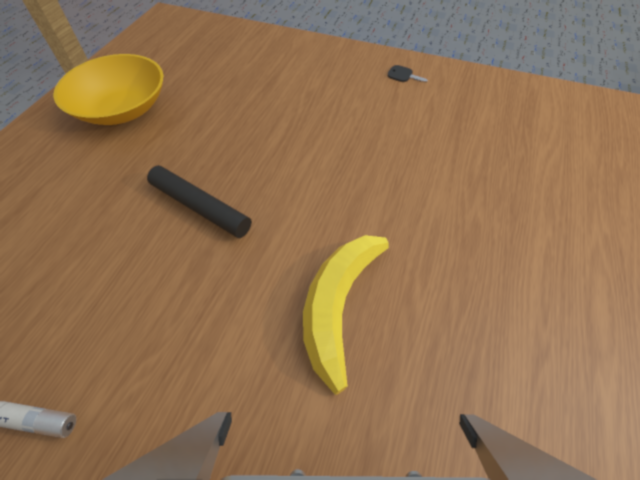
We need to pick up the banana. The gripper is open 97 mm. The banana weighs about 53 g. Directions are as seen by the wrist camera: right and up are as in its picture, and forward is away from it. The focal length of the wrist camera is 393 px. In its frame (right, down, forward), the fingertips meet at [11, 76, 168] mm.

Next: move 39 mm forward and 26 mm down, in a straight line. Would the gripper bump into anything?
No

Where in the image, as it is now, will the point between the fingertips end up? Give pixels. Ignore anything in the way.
[340, 434]

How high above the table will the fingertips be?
51 mm
